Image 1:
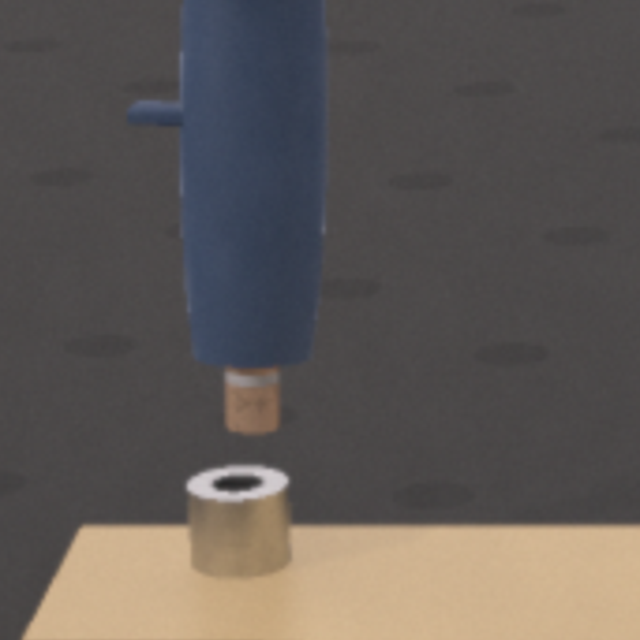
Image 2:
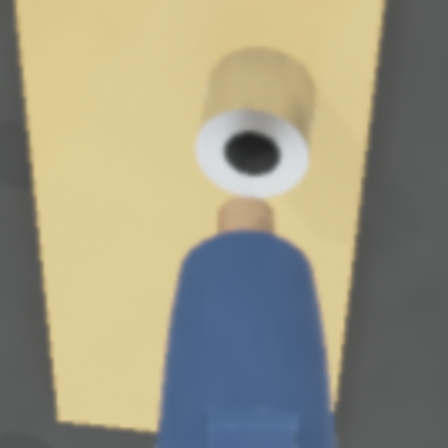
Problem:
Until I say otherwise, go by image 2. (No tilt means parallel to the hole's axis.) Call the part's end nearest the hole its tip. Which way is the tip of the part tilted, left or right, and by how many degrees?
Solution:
Left, 7 degrees

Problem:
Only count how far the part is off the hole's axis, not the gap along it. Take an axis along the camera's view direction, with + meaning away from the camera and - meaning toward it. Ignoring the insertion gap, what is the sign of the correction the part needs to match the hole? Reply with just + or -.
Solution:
-

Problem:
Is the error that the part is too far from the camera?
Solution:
Yes
